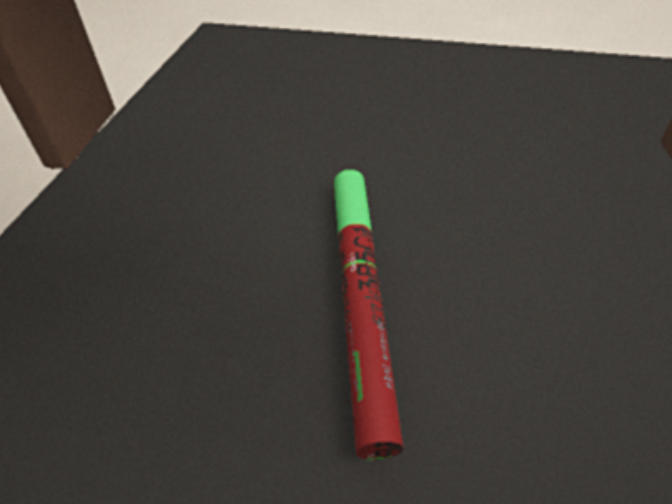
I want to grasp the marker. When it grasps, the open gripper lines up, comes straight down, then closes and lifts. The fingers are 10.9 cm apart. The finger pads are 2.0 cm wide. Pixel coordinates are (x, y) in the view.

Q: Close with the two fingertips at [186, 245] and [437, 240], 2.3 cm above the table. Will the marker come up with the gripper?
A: No
